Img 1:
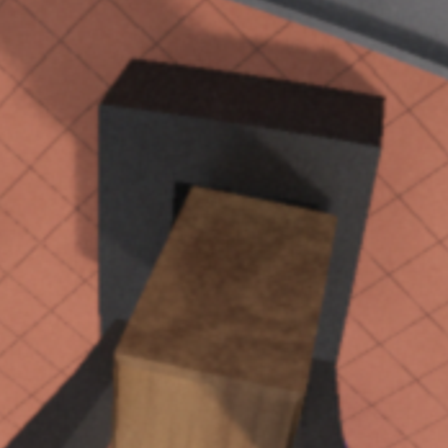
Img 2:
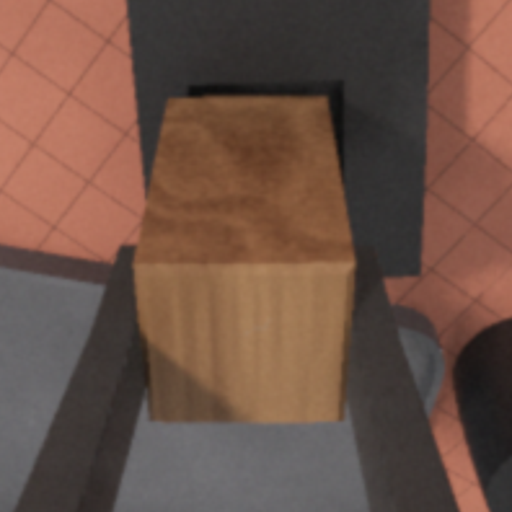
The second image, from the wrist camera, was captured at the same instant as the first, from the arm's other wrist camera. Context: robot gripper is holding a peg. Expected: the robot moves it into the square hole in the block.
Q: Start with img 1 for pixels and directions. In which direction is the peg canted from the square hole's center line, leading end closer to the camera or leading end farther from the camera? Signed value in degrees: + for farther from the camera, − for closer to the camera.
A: 2
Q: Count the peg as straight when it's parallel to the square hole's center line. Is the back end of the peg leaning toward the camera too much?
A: Yes
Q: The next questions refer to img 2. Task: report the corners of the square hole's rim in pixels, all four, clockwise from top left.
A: (186, 85), (343, 80), (344, 217), (197, 222)
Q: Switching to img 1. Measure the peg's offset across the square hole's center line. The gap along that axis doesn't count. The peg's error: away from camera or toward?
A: Toward the camera.
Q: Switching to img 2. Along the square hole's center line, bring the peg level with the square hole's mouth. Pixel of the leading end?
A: (248, 158)
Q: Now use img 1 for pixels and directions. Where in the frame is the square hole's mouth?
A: (239, 251)
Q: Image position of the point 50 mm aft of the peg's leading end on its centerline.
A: (210, 406)
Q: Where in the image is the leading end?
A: (255, 258)
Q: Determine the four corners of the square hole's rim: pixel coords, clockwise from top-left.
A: (174, 180), (318, 204), (299, 317), (168, 295)
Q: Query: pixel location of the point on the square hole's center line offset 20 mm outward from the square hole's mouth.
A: (223, 305)
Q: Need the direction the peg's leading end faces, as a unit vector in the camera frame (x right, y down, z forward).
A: [0.12, -0.61, 0.78]
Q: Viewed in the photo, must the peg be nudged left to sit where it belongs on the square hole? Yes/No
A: Yes
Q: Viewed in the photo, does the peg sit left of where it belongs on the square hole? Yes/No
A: No
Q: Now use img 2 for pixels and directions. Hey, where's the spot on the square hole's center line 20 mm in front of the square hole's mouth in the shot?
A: (267, 198)
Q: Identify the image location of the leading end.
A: (248, 164)
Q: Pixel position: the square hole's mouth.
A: (268, 153)
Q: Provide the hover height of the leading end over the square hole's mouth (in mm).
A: 2.9 mm
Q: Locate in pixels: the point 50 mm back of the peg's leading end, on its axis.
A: (246, 311)
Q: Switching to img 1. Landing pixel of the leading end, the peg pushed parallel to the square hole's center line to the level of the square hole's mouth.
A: (257, 251)
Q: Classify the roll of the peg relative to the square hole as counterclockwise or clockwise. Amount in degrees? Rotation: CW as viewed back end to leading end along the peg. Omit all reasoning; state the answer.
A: clockwise, 2°
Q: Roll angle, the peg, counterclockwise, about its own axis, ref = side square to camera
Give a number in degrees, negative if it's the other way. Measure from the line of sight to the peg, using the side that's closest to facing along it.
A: 6
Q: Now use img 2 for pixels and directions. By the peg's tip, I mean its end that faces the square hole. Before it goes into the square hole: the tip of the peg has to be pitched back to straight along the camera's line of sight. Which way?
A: Away from the lens
